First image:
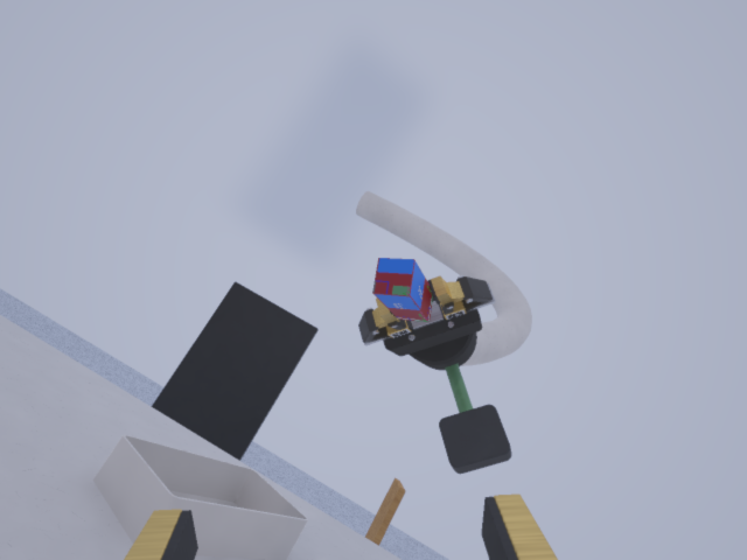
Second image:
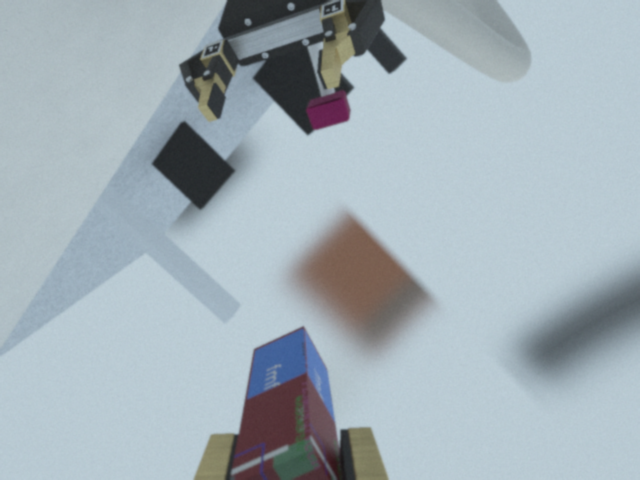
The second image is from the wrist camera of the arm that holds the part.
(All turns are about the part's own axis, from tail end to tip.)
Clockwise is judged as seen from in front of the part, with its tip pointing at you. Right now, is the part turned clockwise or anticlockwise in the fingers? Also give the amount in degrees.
clockwise, 25°
